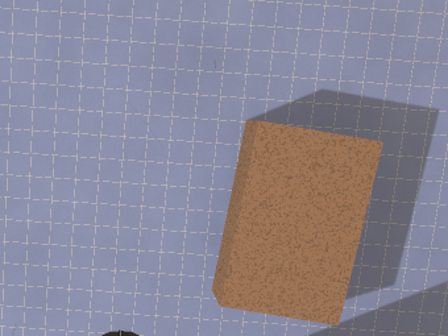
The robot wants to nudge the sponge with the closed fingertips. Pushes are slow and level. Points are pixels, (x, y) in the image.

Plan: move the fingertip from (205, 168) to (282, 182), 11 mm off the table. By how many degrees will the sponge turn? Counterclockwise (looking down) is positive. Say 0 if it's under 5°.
-20
